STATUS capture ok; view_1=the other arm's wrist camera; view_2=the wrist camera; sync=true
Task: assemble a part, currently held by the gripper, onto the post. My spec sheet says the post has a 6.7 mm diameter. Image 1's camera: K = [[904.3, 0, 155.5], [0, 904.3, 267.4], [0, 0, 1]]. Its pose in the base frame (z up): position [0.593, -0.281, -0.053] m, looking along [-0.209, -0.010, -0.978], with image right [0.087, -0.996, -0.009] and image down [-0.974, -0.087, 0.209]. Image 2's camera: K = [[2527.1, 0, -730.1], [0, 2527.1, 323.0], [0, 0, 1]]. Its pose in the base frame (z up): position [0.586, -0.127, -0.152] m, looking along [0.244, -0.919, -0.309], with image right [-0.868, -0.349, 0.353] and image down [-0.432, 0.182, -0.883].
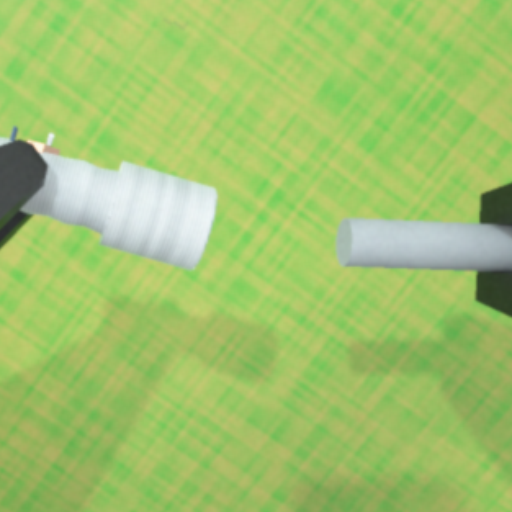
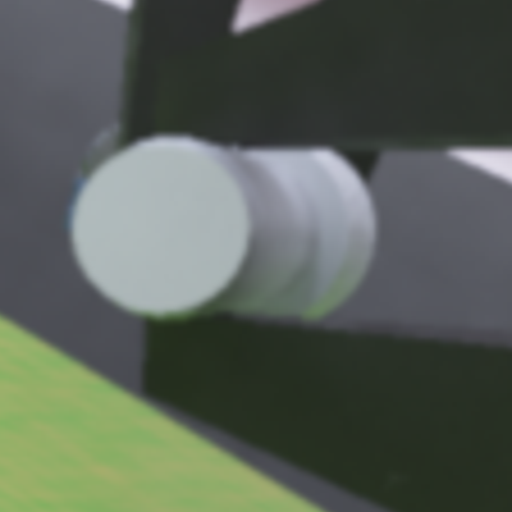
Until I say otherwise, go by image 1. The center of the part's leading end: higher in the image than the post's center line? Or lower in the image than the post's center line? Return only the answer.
higher
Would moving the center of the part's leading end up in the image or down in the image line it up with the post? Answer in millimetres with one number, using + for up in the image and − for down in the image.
-0.9
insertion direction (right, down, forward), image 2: [0.28, -0.08, 0.96]
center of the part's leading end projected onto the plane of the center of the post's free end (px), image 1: (346, 235)
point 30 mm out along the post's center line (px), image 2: (300, 263)
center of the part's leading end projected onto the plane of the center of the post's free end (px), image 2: (241, 218)
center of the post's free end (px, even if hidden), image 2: (251, 236)
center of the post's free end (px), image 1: (344, 242)
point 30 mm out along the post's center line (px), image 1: (128, 233)
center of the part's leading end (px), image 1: (203, 229)
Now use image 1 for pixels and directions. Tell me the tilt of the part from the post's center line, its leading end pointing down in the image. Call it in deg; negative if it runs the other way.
14
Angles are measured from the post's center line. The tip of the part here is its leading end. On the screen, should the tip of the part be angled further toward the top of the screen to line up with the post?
Yes
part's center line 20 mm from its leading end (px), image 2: (215, 230)
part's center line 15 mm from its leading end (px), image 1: (96, 198)
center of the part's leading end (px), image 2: (271, 232)
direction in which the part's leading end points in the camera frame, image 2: [0.49, -0.03, 0.87]
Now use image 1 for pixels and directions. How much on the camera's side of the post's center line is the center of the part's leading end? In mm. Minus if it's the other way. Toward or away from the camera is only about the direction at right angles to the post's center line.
1.0
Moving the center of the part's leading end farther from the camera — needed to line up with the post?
yes
